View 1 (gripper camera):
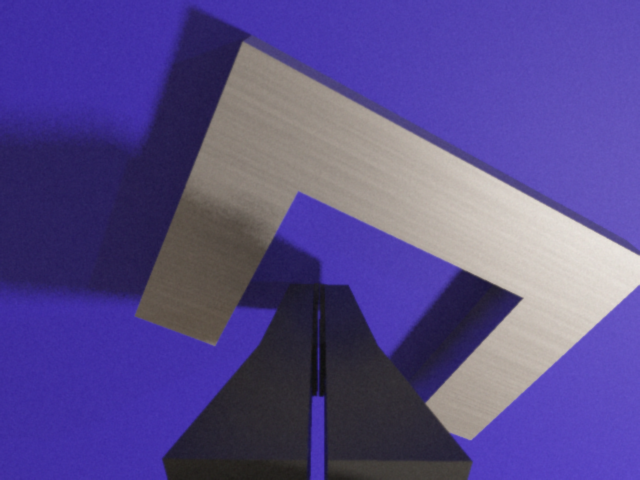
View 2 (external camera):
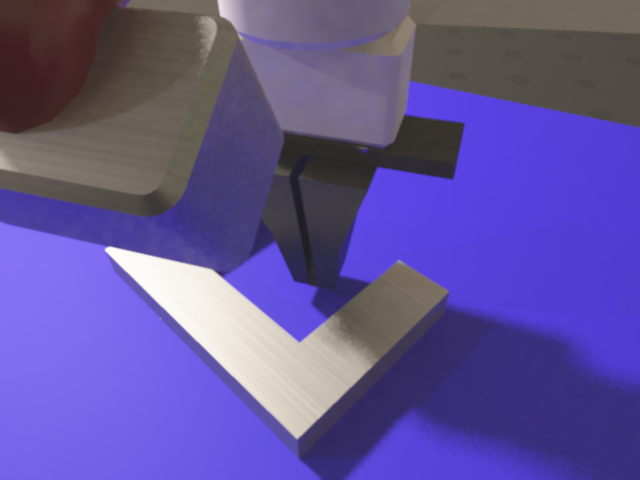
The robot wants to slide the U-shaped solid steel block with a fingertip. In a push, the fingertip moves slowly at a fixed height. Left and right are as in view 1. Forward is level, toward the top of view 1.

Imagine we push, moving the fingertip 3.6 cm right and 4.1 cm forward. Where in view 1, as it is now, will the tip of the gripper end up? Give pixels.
[471, 173]

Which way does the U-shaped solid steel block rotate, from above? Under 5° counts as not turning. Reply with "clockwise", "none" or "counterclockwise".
clockwise
